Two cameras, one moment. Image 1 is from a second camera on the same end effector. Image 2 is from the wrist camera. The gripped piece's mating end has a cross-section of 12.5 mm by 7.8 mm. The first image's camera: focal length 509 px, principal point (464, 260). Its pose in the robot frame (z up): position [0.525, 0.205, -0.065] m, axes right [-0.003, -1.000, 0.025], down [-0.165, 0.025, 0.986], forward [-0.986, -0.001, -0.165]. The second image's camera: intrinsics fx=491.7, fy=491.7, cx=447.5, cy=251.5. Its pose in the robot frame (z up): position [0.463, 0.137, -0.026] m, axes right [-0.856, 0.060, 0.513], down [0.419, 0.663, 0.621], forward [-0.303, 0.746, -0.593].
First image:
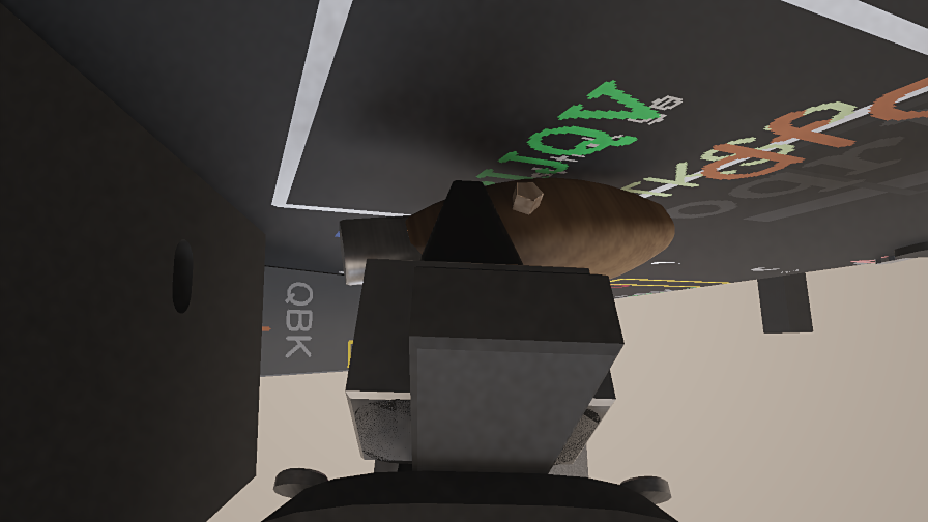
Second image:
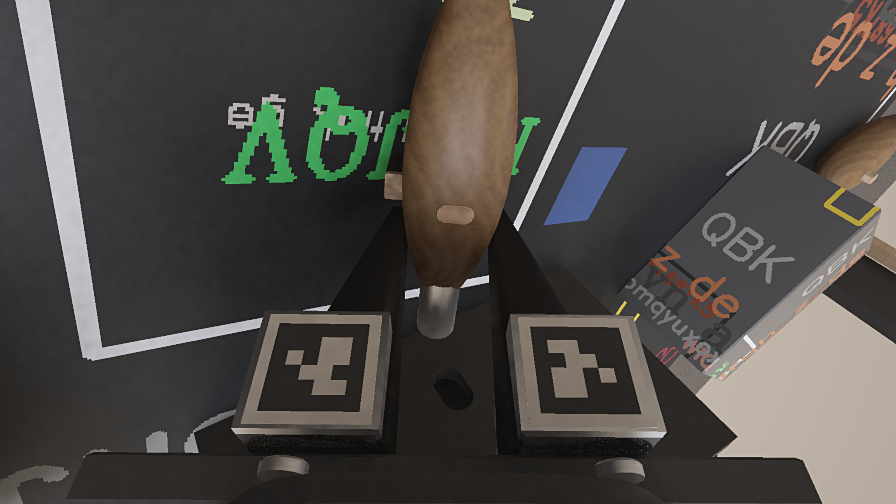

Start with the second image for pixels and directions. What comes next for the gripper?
Tilt the gripped piece's back end 3° to the left and 10° nearer to the camera, pivoting on its tip. Twist it 31° anticlockwise, as seen from its back end. Move the gripped piece 6 mm to the right. Then slide it straight in.

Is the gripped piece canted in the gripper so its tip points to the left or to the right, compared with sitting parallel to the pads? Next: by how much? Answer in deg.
left, 5°

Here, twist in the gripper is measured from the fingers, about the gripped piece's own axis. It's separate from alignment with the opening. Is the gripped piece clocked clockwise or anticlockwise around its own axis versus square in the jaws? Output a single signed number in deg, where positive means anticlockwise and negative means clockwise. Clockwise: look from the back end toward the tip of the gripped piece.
1
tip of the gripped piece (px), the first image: (342, 252)
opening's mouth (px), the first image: (183, 276)
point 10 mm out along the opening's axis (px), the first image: (244, 276)
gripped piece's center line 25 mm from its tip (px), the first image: (480, 241)
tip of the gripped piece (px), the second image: (435, 319)
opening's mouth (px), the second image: (452, 388)
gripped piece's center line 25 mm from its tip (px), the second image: (448, 221)
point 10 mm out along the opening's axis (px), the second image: (455, 366)
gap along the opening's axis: 27 mm
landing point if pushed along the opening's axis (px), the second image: (431, 385)
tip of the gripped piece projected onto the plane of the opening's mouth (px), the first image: (173, 252)

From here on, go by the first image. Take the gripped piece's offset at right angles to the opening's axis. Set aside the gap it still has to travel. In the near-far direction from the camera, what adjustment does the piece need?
Move it farther from the camera.
